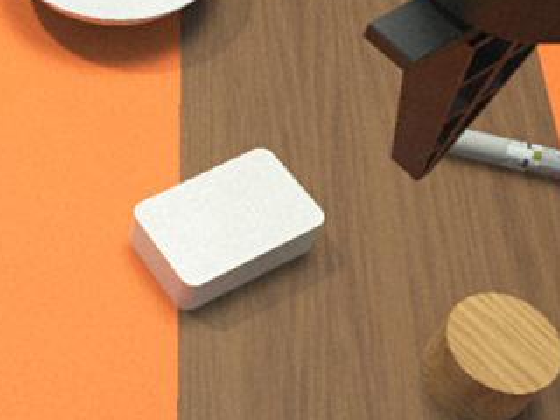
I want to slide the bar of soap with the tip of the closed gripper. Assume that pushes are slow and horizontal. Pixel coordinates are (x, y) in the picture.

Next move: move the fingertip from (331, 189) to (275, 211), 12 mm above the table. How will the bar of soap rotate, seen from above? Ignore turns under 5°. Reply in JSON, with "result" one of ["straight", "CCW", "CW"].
{"result": "straight"}
